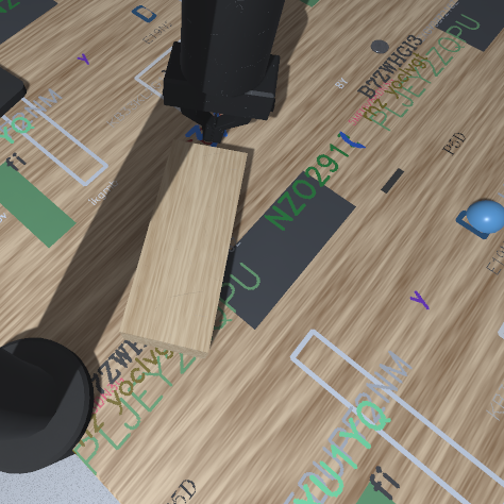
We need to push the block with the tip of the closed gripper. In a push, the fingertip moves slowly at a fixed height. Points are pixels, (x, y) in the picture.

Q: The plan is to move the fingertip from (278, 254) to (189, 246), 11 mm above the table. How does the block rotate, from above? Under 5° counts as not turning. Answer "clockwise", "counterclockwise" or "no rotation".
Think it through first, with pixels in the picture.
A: In the picture, it goes mostly left.
The center of mass is at (188, 243).
The push's line passes through the center of mass.
Pushing left, through the center of mass, slides it with almost no turn.
Answer: no rotation
